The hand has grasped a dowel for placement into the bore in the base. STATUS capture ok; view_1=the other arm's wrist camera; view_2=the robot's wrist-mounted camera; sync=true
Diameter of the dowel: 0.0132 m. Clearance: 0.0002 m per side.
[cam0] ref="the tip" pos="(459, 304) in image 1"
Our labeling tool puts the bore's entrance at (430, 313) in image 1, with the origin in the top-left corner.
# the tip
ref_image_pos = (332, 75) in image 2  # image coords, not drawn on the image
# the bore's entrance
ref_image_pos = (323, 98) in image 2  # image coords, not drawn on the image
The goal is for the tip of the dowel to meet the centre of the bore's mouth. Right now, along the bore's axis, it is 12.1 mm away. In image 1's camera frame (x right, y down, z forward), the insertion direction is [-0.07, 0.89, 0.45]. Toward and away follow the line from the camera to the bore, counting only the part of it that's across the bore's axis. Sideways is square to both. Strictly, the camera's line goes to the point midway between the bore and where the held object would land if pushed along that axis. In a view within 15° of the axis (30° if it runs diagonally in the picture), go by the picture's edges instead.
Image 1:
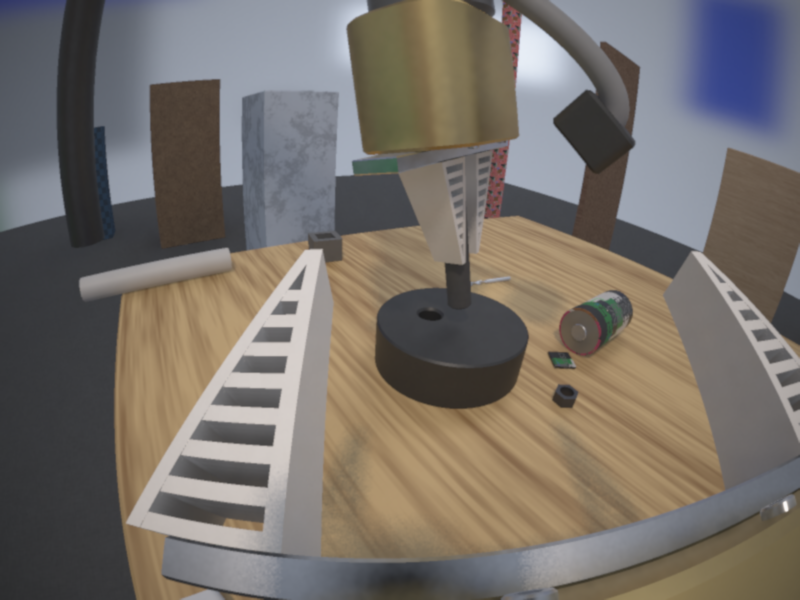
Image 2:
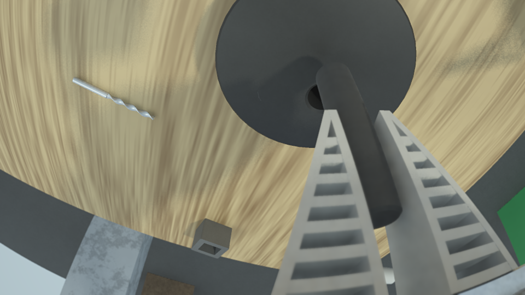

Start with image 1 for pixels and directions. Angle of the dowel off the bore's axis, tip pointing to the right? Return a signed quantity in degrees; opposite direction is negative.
11

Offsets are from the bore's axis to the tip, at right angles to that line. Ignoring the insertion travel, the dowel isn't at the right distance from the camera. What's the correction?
Move it farther from the camera.

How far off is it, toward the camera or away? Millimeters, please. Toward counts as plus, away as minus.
+7.3 mm
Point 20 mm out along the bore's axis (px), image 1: (434, 282)
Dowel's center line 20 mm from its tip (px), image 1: (457, 270)
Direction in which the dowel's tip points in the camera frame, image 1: [0.12, 0.90, 0.43]
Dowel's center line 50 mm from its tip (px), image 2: (371, 195)
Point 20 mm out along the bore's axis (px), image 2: (329, 125)
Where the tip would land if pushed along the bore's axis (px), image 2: (327, 62)
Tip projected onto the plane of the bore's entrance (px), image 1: (456, 323)
